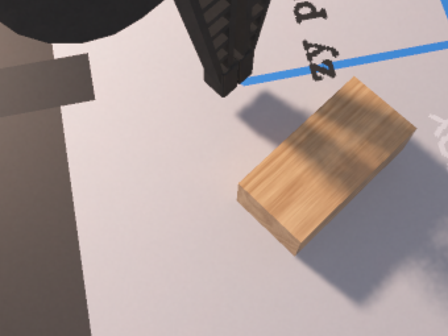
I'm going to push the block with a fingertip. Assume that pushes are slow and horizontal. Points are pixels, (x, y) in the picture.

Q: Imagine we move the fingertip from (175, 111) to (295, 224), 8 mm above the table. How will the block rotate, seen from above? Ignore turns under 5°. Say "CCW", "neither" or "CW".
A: CCW
